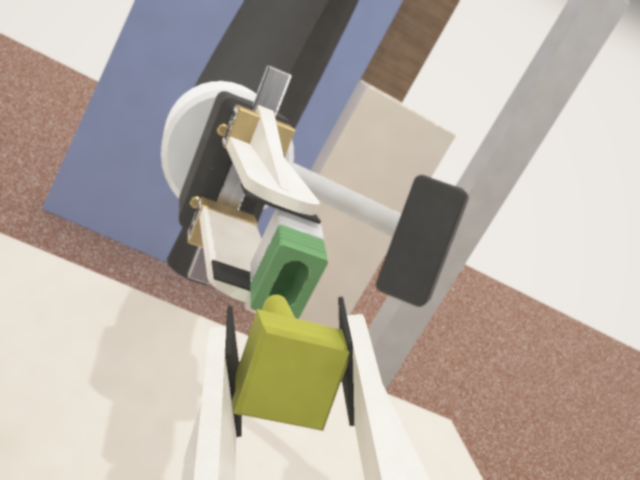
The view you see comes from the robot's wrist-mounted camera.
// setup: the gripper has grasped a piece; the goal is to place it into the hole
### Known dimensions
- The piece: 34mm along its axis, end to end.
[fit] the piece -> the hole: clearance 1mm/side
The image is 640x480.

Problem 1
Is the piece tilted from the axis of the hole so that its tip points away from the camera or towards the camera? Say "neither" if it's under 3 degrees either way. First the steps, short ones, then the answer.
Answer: Tip at [270, 319]
30 mm back along its center line: [291, 373]
If it were straight, that would be at [273, 406]
The difference has a component of 27.1 px towards the camera
At about 3.7 px/mm, that's 27.1 / 3.7 = 7.3 mm
Its back end leans asin(7.3 / 30) = 14° that way, so its tip points away from the camera
So: away

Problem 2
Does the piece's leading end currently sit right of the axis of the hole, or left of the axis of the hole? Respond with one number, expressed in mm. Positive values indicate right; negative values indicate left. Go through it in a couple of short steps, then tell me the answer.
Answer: Tip at [270, 319], hole at [288, 285]
Gap along the axis ≈ 18.6 mm
Pushed straight in, it lands at [268, 278]
Its miss has a component of 20.2 px left
Scale that way ≈ 3.71 px/mm
Offset = 20.2 / 3.71 = 5.4 mm
So: -5.4

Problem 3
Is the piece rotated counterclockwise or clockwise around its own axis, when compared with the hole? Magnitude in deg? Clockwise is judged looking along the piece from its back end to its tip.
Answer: counterclockwise, 3 degrees

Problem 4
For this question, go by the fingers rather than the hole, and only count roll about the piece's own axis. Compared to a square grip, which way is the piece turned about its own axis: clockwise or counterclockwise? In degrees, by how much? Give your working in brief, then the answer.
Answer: Across its tip, its midline runs from [261, 318] to [278, 321]
Square in the fingers, that would run from [261, 321] to [278, 318]
So it's rolled about 22° clockwise
So: clockwise, 22 degrees

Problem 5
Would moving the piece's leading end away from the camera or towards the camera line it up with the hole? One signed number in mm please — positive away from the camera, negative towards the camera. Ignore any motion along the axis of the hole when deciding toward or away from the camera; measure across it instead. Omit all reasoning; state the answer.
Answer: +2.5

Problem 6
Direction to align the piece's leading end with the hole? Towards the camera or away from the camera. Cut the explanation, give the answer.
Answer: away

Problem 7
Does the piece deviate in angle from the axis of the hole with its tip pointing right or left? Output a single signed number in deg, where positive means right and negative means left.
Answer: -8

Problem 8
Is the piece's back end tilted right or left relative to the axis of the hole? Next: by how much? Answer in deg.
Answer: right, 8 degrees

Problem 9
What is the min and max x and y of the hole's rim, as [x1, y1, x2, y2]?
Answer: [269, 261, 309, 308]

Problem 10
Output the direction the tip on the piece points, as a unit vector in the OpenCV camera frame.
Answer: [-0.22, -0.25, 0.94]

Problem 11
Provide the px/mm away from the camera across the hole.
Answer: 3.1

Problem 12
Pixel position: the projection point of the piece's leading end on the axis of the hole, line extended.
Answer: [292, 326]
